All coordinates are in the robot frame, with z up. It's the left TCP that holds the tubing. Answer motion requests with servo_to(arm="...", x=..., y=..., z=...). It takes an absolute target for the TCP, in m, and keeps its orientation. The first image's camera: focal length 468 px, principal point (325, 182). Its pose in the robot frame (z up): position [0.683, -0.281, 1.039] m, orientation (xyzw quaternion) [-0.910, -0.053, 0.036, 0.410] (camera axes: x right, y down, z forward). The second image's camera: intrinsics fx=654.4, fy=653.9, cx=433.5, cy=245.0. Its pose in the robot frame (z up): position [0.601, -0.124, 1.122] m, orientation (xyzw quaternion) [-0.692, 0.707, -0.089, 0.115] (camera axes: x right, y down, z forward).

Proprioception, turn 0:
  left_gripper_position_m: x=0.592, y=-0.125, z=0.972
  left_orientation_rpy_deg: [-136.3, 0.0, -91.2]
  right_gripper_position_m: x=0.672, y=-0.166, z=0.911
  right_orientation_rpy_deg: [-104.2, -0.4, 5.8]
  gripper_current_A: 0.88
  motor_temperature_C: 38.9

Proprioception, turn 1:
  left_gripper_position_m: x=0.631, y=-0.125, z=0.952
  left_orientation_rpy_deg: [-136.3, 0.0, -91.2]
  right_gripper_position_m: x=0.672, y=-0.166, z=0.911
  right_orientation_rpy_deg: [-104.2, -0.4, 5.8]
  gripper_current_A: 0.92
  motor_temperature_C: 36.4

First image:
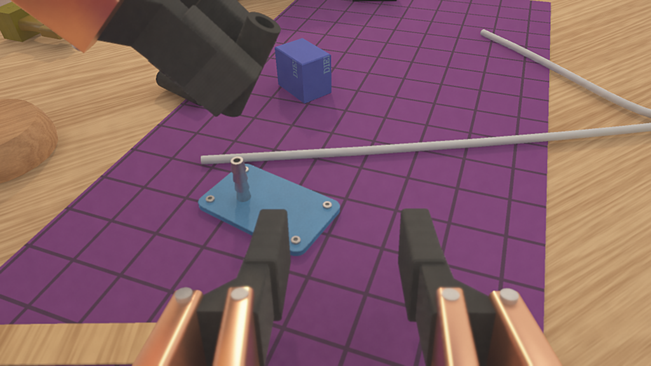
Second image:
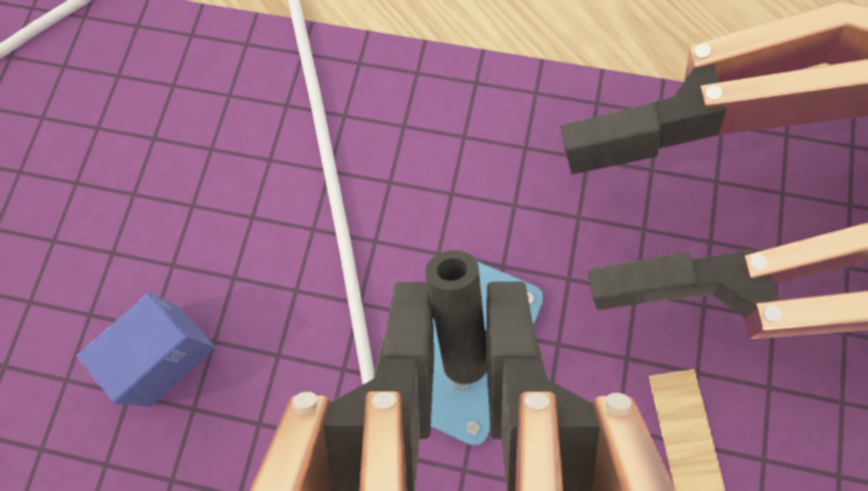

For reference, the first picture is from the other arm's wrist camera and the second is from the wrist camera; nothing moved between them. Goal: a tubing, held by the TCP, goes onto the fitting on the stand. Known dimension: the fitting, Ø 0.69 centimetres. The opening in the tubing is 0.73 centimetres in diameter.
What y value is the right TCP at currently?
-0.166
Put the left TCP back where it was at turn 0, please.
servo_to(arm="left", x=0.592, y=-0.125, z=0.972)
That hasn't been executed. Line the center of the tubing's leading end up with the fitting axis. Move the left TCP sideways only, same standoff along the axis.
servo_to(arm="left", x=0.630, y=-0.124, z=0.952)
